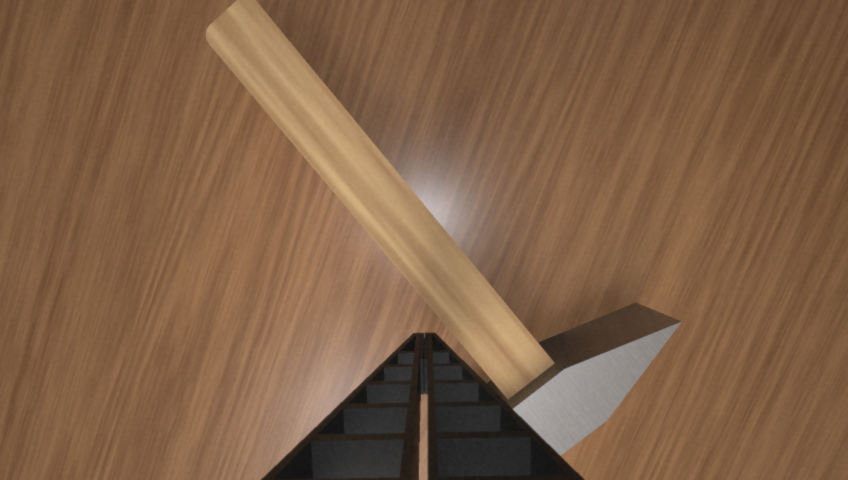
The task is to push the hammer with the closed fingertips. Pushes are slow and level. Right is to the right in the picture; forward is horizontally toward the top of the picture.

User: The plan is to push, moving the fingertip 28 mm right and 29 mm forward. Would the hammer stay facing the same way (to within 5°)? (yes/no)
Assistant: no
